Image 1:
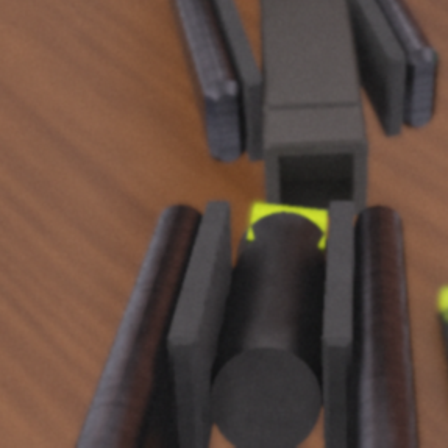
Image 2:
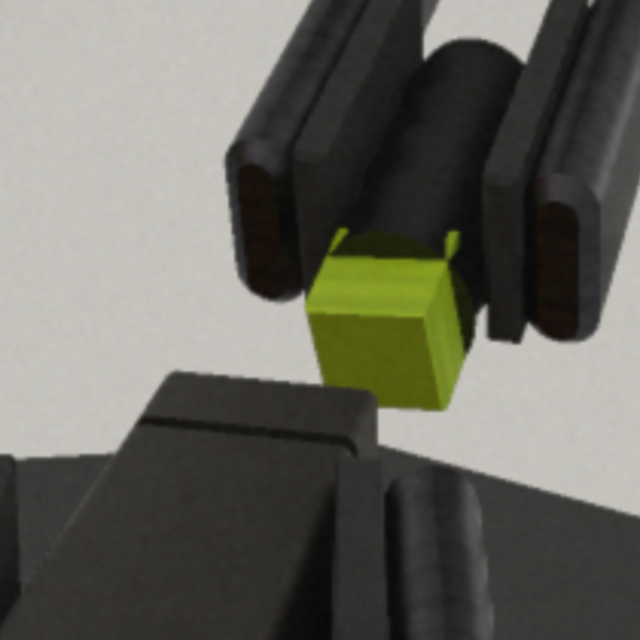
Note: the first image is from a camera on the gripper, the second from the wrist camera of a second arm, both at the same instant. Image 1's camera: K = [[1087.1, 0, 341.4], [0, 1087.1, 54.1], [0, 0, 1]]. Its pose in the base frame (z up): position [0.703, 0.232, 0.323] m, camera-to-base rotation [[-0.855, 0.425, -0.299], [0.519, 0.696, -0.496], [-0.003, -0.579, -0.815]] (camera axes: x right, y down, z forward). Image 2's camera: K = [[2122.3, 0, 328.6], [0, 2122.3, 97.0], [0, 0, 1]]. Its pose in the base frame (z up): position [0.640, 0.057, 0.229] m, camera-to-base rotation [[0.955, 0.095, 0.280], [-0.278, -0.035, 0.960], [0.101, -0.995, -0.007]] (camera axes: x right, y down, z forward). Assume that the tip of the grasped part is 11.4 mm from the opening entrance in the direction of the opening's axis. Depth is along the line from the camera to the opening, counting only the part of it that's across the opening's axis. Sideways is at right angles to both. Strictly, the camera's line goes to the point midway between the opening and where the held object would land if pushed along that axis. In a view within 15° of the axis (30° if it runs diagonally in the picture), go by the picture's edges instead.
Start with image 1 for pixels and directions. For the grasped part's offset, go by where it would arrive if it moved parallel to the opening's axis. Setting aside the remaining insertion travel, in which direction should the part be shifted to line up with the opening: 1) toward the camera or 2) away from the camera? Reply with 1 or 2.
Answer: 2

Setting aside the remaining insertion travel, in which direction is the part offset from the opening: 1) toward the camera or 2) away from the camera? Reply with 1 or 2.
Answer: 1

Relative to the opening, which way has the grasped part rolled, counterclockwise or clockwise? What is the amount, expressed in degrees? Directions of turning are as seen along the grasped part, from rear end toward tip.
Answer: clockwise, 7°

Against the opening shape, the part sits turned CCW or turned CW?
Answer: CW

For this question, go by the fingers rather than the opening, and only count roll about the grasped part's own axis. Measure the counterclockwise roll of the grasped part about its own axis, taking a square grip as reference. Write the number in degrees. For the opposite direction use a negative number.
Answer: -7

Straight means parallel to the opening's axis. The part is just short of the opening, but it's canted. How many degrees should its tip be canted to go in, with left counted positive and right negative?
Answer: +5°

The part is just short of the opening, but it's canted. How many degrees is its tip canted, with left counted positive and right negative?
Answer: -5°

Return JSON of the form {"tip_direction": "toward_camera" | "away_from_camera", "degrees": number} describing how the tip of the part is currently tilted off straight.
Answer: {"tip_direction": "away_from_camera", "degrees": 17}
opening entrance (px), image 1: [316, 182]
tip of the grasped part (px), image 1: [287, 237]
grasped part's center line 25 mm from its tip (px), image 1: [269, 374]
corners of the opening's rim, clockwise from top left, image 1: [278, 156], [354, 152], [353, 207], [280, 211]
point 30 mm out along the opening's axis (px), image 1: [333, 389]
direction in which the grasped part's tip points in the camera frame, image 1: [0.02, -0.33, 0.94]
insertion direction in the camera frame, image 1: [-0.07, -0.60, 0.80]
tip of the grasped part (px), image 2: [374, 362]
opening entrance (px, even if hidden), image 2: [271, 476]
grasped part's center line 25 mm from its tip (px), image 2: [467, 135]
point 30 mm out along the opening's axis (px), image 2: [367, 283]
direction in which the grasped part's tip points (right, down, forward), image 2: [-0.28, 0.55, -0.78]
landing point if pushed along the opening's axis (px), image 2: [337, 443]
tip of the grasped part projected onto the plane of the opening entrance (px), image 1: [283, 168]

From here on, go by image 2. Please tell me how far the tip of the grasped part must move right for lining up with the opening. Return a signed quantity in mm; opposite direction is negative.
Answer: -3
